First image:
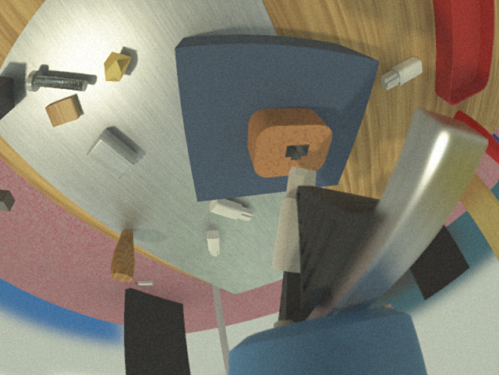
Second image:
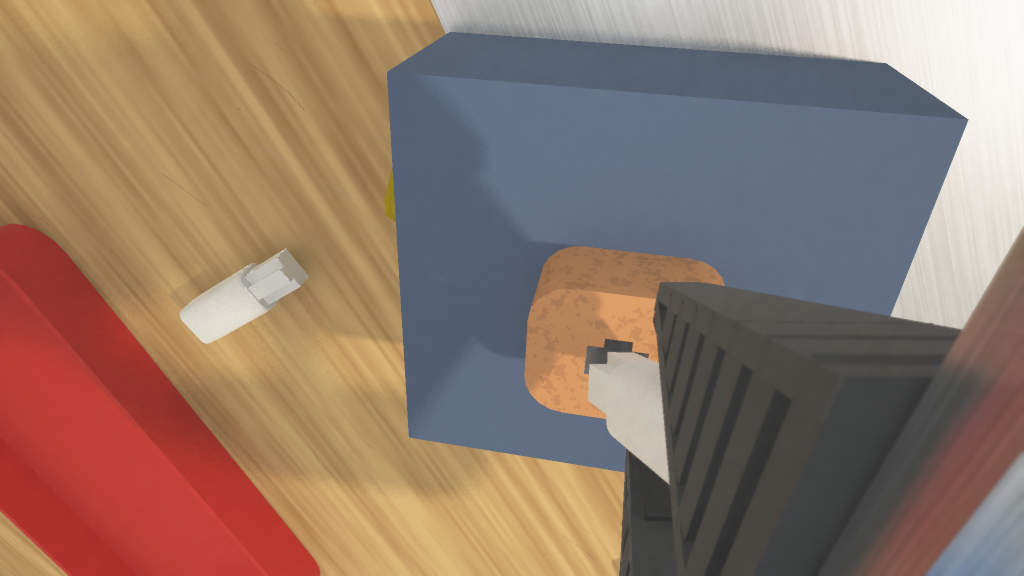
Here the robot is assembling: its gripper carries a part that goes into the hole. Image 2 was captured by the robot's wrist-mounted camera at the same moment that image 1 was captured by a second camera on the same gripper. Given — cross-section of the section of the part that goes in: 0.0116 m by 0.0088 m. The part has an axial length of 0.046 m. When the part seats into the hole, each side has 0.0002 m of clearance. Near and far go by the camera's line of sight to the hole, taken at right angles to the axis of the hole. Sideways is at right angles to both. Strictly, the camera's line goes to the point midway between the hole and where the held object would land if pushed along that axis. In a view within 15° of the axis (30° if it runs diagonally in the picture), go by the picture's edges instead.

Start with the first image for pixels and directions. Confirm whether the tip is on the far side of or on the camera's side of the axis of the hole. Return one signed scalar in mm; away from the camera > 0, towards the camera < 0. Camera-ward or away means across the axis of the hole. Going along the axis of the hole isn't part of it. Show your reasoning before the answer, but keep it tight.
The first image: tip at [302, 170], hole at [297, 150]
The second image: tip at [618, 382], hole at [615, 364]
Let g be the gap along the axis, d the offset away from the first image's camera, and s the offset to the right in the first image
s ≈ -2.6 mm
In the first image it looks 9.2 mm out along the axis: 0.68 g + 0.73 d + 0.01 s = 9.2
In the second image it looks 3.2 mm out along the axis: 0.6 g - 0.69 d + 0.41 s = 3.2
Solving: g = 10.4 mm, d = 2.9 mm
Answer: 2.9

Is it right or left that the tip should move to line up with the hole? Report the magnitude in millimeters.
right, 2.6 mm

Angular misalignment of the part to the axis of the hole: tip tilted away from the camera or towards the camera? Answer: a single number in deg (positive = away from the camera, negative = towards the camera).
-14

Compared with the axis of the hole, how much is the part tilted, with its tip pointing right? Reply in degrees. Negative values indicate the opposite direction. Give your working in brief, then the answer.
Tip at [302, 170]
30 mm back along its center line: [294, 235]
If it were straight, that would be at [328, 222]
The difference has a component of 38.2 px left
At about 2.44 px/mm, that's 38.2 / 2.44 = 15.7 mm
Its rear end leans asin(15.7 / 30) = 32° that way, so its tip points right
Answer: 32
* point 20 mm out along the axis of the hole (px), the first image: [313, 178]
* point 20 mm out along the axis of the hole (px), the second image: [610, 433]
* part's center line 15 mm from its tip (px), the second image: [651, 400]
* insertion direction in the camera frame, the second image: [0.18, -0.50, 0.85]
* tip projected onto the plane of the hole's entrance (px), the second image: [621, 348]
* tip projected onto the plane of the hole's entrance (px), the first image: [294, 157]
